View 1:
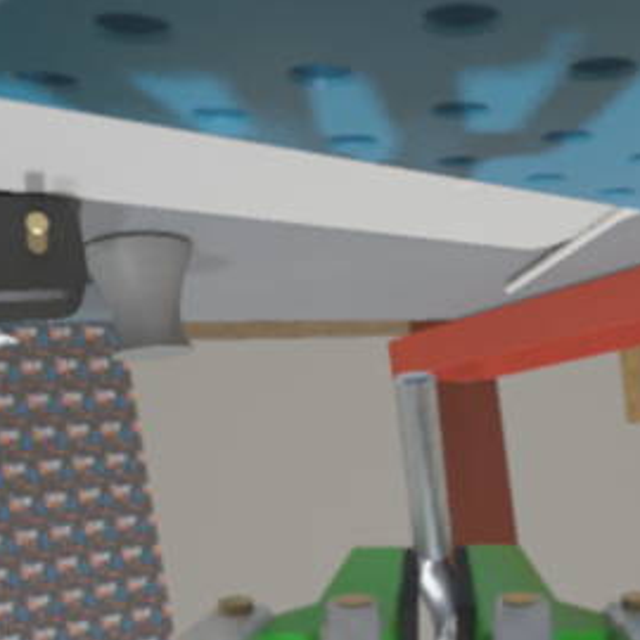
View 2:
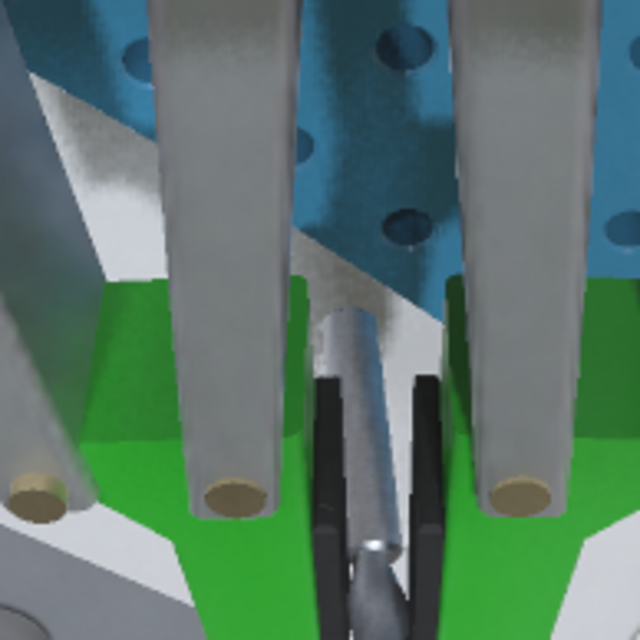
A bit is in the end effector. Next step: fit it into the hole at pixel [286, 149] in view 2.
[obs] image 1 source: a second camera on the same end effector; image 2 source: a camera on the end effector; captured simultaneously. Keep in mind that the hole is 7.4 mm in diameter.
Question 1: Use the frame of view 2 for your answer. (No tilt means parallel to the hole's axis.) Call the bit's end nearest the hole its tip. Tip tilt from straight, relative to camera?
8.5° toward the camera.

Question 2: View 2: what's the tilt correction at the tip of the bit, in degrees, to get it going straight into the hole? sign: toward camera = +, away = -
-8.5°

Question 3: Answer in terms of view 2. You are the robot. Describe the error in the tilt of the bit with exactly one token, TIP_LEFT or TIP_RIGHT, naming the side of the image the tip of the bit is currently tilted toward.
TIP_LEFT

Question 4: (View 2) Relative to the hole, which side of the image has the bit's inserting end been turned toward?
Left

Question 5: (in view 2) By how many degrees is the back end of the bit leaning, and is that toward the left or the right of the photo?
5.9°, toward the right.

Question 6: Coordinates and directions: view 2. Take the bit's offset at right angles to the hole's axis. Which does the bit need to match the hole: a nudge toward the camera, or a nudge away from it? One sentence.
It needs a nudge away from the camera.

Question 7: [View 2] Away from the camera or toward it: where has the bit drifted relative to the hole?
Toward it

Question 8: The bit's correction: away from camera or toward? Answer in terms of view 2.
Away from the camera.

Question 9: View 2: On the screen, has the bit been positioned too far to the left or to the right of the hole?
It has been positioned too far to the right.

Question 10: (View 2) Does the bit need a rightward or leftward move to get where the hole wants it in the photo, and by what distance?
Leftward, 8.5 mm

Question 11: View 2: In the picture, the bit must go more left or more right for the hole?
More left
